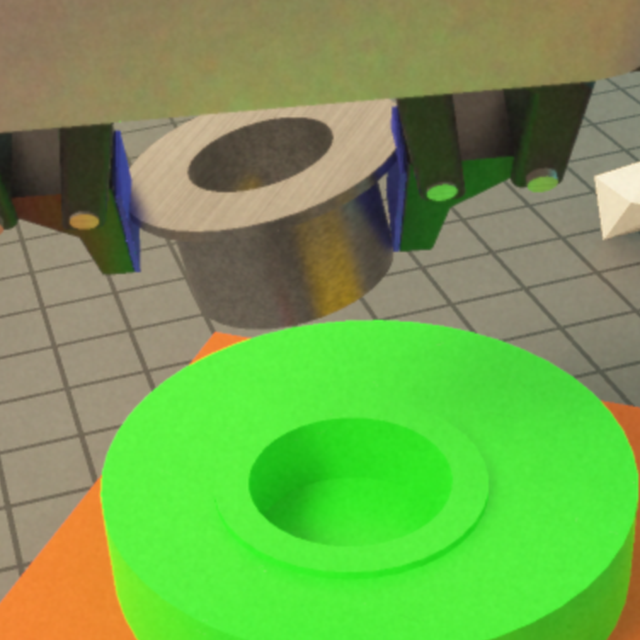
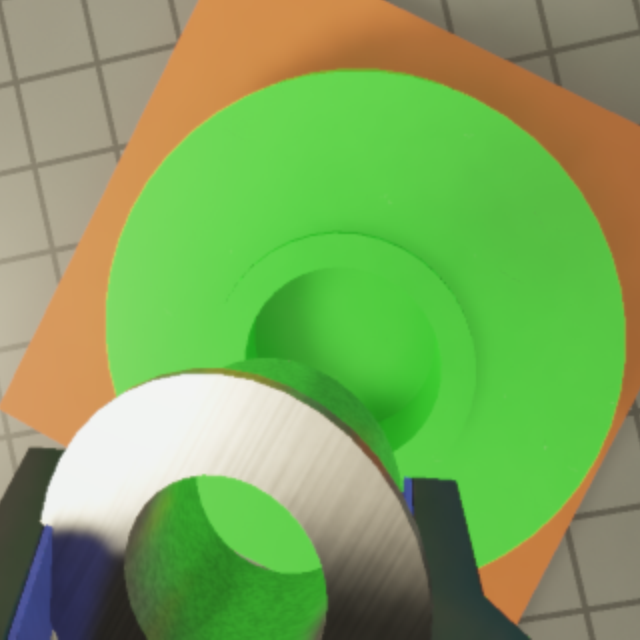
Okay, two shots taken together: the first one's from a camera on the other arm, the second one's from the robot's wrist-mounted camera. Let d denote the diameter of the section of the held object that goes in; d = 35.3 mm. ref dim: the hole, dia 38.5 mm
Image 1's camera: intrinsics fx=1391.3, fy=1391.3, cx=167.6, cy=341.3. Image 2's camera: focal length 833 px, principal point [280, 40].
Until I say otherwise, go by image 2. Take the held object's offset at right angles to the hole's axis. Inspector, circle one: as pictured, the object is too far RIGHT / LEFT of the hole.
Left

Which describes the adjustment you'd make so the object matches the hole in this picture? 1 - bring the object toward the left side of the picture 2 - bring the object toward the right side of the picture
2

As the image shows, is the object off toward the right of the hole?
No

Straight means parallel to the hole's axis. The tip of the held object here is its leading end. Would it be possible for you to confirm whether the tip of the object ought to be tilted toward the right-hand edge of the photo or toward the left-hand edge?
It ought to be tilted toward the left-hand edge.

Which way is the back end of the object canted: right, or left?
It's canted left.

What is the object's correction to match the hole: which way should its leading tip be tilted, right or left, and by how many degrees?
Left, 11 degrees
